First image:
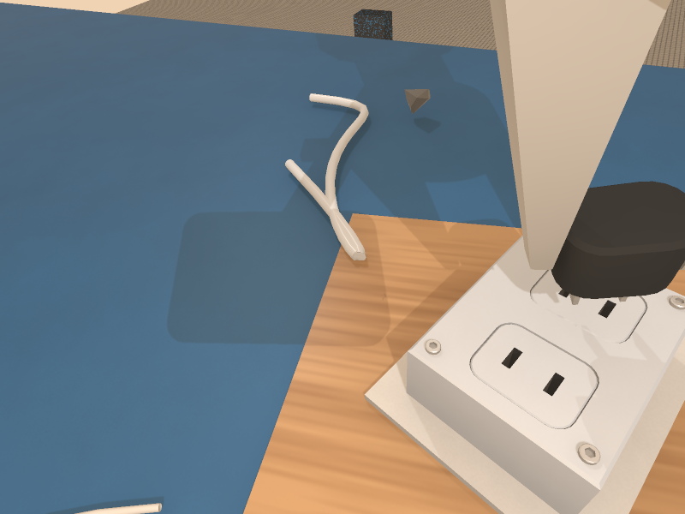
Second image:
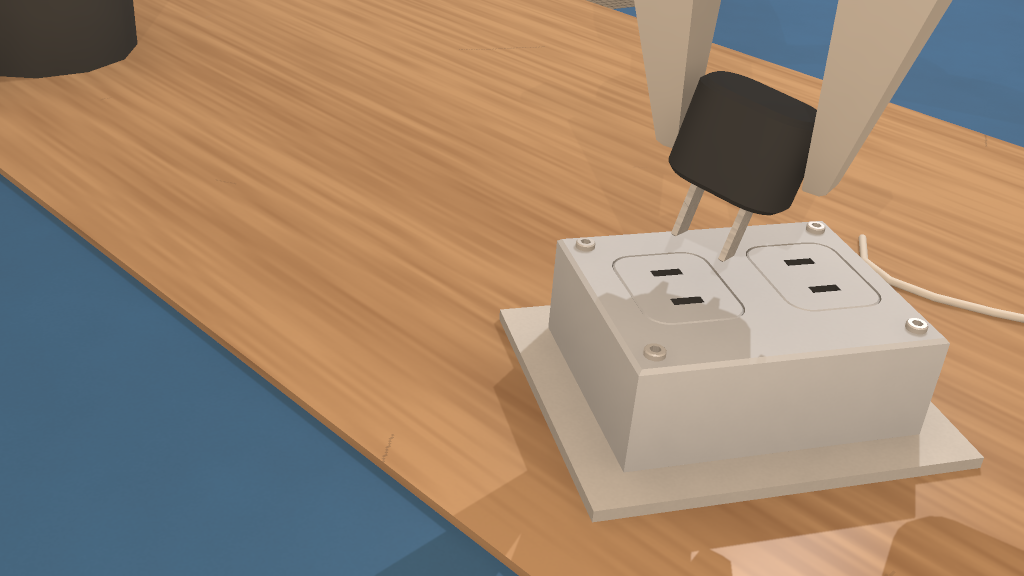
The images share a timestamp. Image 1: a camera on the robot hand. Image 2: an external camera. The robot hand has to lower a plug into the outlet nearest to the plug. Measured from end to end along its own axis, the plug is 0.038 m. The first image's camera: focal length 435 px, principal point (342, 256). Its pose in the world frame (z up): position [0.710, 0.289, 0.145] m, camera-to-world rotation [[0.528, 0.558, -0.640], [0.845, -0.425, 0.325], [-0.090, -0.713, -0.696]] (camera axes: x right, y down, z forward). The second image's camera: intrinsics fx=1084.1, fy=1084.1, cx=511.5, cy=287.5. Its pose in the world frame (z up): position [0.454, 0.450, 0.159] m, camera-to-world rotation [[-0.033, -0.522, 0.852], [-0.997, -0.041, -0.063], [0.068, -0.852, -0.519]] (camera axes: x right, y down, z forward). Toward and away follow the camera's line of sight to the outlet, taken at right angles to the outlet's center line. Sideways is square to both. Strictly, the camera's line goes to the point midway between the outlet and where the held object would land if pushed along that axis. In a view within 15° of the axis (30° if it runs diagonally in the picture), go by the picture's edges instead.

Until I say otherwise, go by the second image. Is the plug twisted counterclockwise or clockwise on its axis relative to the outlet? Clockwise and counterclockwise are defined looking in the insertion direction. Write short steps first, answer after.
Across its leading end, its midline runs from (676, 231) to (728, 260)
Matched to the outlet, that would run from (690, 231) to (714, 261)
So it's rolled about 40° counterclockwise
Answer: Counterclockwise
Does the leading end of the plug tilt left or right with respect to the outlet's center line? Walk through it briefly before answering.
Leading end at (701, 245)
30 mm back along its center line: (752, 128)
If it were straight, that would be at (723, 125)
The difference has a component of 28.7 px right
At about 4.64 px/mm, that's 28.7 / 4.64 = 6.2 mm
Its back end leans asin(6.2 / 30) = 12° that way, so its leading end points left
Answer: Left
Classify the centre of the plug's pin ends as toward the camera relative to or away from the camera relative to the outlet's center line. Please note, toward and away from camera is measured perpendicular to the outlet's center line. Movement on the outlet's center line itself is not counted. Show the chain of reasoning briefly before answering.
The second image: leading end at (701, 245), outlet at (676, 286)
The first image: leading end at (595, 294), outlet at (586, 298)
Let g be the gap along the axis, d the offset away from the second image's camera, and s the offset to the right in the second image
s ≈ 4.1 mm
In the second image it looks 10.3 mm out along the axis: 0.87 g + 0.5 d = 10.3
In the first image it looks 2.1 mm out along the axis: 0.71 g - 0.41 d - 0.58 s = 2.1
Solving: g = 9.1 mm, d = 4.8 mm
Answer: Away
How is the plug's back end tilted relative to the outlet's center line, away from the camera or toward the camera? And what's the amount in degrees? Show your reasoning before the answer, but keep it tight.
If it were straight, the plug would be seen about 62° from end-on
It's seen about 69° from end-on
Its back end leans 69 - 62 = 7° away from the camera, so its leading end points toward the camera
Answer: Away, 7°
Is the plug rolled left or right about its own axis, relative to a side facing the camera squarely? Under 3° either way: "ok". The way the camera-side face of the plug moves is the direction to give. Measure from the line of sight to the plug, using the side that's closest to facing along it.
Left
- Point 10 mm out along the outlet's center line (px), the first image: (596, 277)
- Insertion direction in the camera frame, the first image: [0.09, 0.71, 0.70]
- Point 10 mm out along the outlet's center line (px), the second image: (683, 249)
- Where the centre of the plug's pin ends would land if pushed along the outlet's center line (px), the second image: (695, 279)
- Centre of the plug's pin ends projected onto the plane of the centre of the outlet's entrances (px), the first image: (586, 313)
